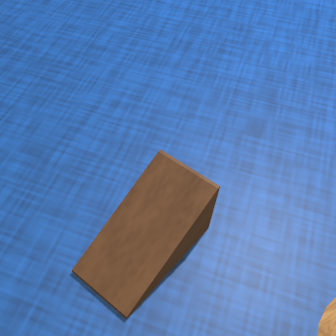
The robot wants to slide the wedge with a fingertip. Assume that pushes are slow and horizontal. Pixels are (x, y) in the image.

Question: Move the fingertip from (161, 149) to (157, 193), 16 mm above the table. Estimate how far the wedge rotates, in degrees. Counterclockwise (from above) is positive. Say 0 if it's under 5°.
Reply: 0
